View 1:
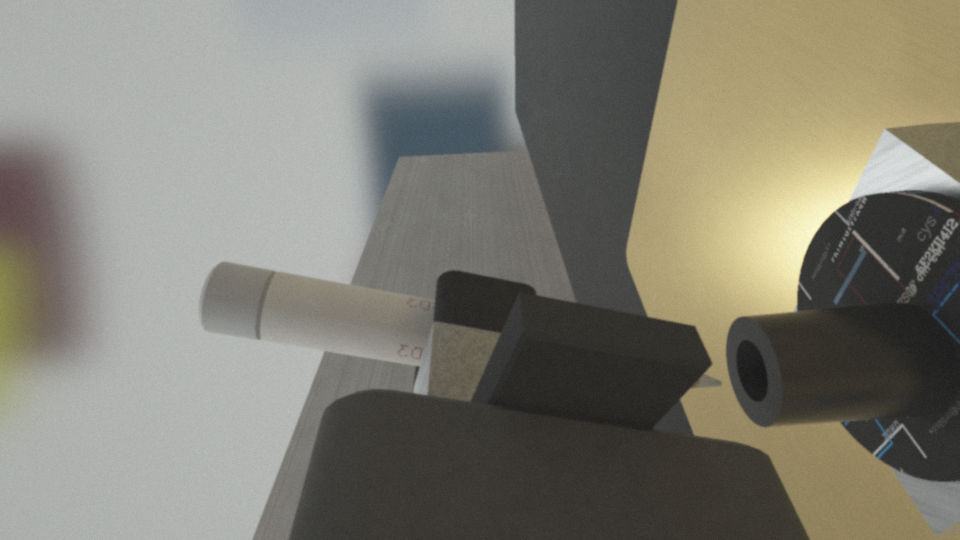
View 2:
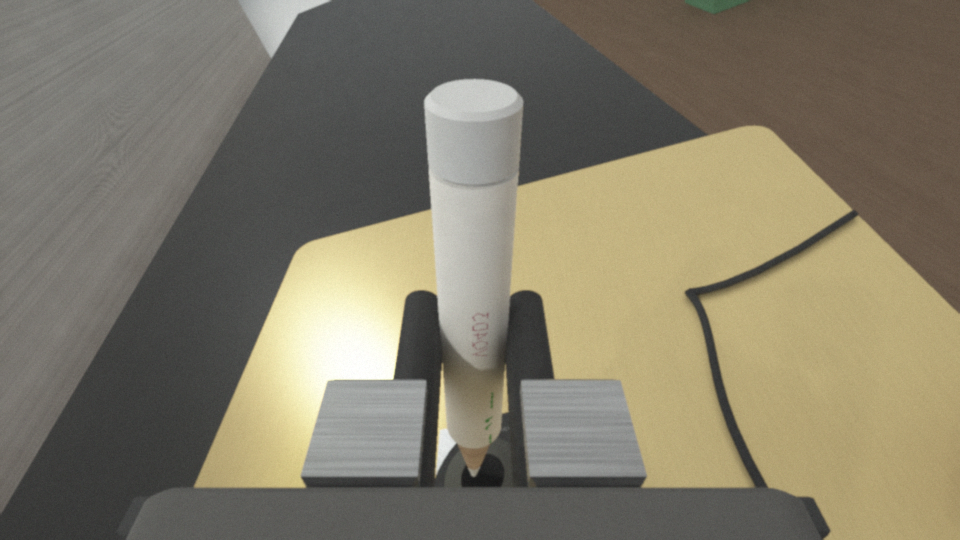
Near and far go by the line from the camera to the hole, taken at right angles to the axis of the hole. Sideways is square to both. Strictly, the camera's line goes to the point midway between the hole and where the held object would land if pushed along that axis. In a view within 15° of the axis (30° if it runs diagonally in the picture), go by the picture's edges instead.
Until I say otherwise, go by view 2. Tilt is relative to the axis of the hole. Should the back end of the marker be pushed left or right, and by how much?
Left, 17°
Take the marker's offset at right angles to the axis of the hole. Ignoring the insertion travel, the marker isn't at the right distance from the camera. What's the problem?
It's too close to the camera.
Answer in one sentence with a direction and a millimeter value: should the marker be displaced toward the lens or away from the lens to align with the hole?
It should be displaced 3.3 mm away from the lens.
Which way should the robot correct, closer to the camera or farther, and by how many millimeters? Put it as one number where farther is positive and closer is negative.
+3.3 mm
